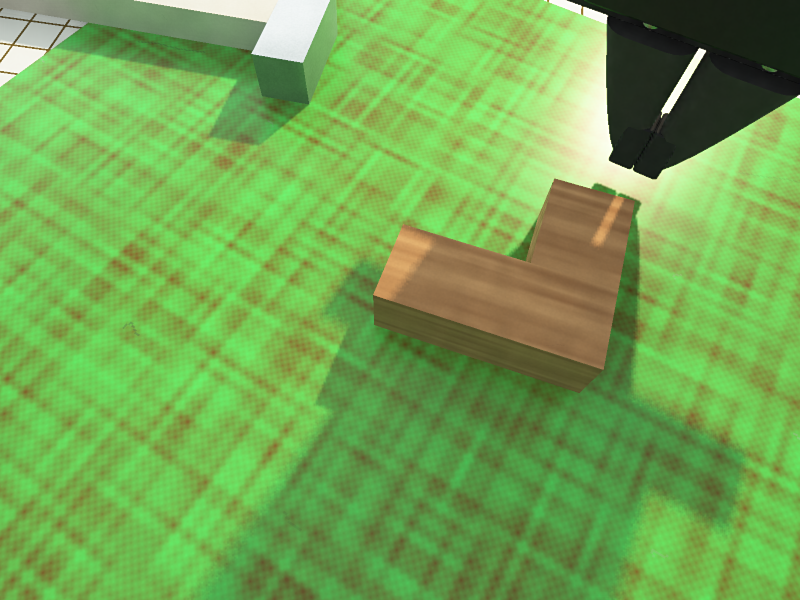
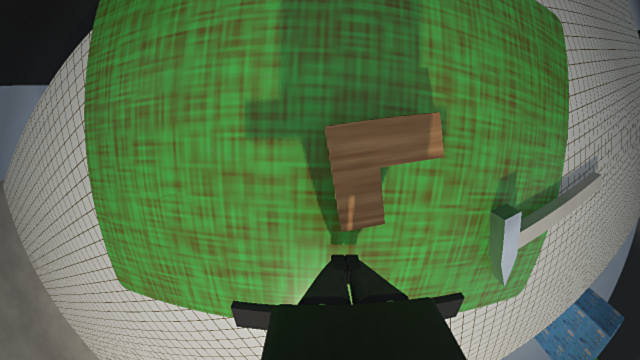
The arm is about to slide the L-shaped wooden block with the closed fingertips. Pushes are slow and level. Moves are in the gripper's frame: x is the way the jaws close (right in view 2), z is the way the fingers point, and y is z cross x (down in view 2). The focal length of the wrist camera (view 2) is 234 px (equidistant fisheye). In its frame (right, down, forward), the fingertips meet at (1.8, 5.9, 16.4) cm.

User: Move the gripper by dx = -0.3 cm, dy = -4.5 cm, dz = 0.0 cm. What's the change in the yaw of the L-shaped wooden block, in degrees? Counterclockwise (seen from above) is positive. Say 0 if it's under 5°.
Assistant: -10

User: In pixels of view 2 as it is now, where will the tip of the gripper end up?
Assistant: (343, 204)

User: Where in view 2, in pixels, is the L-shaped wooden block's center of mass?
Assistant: (375, 159)

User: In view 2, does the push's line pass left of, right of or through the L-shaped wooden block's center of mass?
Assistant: Left of it

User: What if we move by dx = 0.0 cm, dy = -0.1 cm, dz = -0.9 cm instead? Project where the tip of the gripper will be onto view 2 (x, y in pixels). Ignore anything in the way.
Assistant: (345, 266)

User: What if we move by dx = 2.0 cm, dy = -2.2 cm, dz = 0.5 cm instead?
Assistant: (372, 231)
